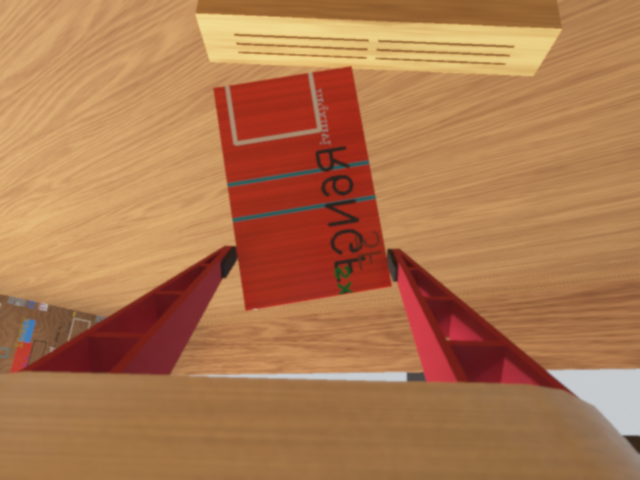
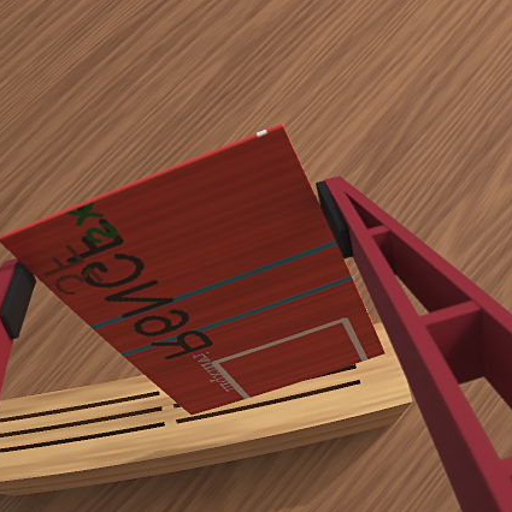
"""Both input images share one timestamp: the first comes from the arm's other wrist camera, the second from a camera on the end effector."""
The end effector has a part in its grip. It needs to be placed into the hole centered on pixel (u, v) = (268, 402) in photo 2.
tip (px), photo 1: (282, 77)
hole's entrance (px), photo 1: (301, 37)
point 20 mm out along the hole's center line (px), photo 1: (297, 77)
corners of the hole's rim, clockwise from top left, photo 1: (236, 33), (366, 39), (366, 41), (236, 36)
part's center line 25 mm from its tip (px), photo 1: (292, 138)
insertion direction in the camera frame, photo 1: [0.06, -0.93, 0.37]
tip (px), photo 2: (285, 385)
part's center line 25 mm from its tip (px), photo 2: (253, 344)
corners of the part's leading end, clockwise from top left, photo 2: (195, 411), (379, 352), (380, 355), (196, 414)
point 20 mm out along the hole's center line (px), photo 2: (263, 390)
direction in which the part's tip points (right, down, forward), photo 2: [0.38, 0.59, 0.71]
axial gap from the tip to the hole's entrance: 0.0202 m
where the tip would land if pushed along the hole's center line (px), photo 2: (288, 398)
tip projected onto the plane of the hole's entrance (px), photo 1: (286, 36)
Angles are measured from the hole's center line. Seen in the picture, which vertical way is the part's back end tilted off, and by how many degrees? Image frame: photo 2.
Up, 12°
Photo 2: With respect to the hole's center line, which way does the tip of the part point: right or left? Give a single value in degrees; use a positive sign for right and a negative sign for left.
15
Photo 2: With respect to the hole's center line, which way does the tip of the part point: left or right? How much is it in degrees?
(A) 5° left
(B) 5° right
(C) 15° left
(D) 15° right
D
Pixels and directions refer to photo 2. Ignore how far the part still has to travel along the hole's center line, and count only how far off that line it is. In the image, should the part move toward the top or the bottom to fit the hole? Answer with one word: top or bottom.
bottom
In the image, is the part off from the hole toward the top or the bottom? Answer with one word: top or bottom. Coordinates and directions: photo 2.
top
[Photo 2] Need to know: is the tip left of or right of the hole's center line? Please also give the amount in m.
0.0058 m right
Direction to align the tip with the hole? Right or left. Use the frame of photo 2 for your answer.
left
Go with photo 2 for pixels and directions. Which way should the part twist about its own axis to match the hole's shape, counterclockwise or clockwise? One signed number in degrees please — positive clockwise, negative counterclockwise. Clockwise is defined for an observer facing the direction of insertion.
1
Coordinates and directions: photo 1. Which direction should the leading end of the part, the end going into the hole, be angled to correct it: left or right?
right
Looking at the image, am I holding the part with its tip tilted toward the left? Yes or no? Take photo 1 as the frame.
Yes
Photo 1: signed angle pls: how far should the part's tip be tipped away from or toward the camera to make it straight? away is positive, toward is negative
+13°
